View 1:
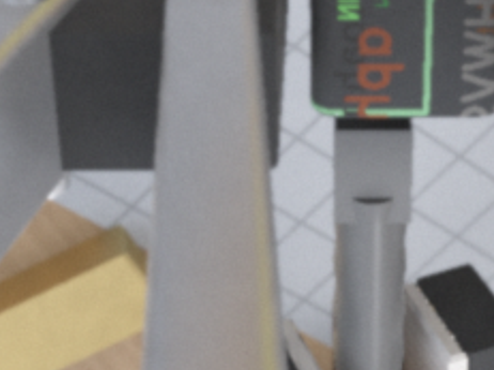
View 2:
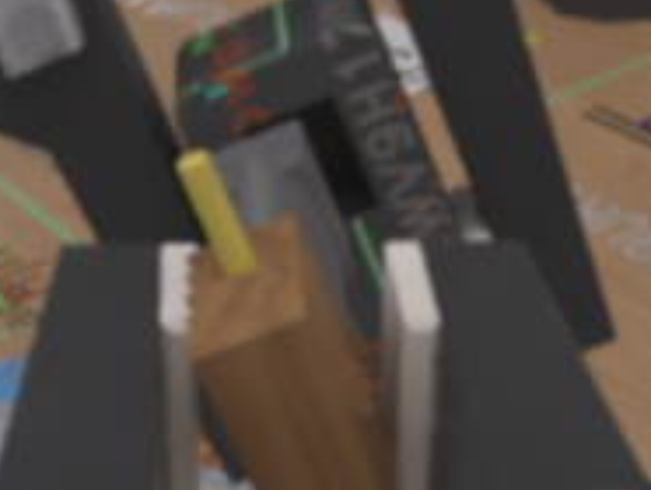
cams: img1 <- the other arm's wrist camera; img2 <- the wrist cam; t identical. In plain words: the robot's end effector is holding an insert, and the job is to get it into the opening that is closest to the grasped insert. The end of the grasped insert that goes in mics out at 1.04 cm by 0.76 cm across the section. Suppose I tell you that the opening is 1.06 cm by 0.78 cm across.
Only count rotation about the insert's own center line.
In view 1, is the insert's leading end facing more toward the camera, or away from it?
Toward

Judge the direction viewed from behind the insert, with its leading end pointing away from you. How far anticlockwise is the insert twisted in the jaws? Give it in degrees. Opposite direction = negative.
22.9
